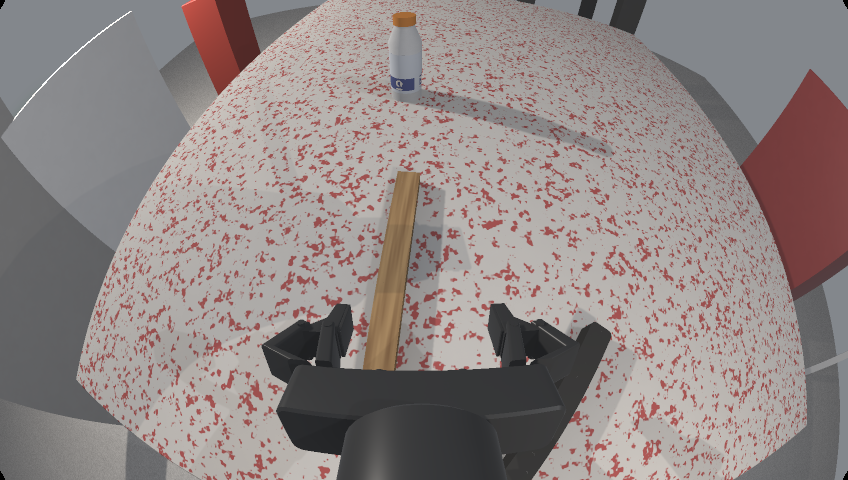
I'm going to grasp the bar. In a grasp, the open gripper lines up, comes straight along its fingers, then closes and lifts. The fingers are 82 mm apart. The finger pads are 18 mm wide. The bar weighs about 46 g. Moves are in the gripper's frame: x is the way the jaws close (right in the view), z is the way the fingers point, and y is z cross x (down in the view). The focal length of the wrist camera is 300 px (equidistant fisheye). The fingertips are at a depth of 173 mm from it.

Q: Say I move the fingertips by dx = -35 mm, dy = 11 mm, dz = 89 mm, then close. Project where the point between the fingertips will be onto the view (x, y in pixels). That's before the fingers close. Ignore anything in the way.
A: (380, 269)

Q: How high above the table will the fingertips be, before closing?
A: 13 mm

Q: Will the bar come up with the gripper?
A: Yes
